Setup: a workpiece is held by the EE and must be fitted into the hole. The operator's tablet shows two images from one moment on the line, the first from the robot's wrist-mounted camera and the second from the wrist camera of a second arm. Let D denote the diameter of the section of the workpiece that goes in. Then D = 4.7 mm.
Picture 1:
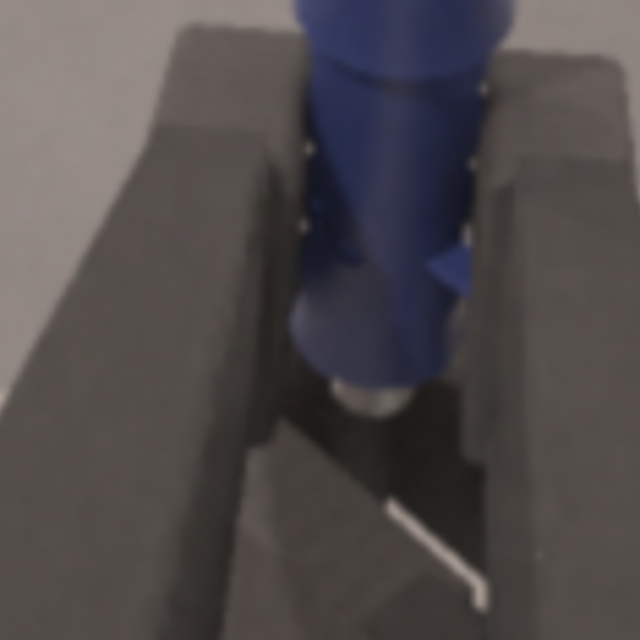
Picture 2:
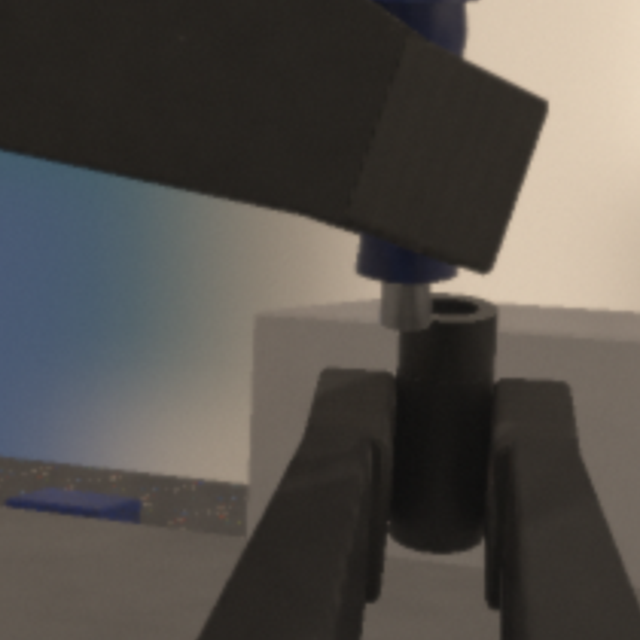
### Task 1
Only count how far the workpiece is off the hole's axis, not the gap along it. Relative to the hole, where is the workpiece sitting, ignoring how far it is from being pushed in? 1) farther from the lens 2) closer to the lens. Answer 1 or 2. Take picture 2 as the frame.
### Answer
2
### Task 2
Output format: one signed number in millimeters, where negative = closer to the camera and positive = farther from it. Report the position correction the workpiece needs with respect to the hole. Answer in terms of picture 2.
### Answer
7
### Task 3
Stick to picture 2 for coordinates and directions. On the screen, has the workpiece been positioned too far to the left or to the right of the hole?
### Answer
It has been positioned too far to the left.
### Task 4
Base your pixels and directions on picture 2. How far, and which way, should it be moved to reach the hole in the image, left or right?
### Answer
4 mm right
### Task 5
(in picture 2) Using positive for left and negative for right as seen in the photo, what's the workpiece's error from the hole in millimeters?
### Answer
+4 mm
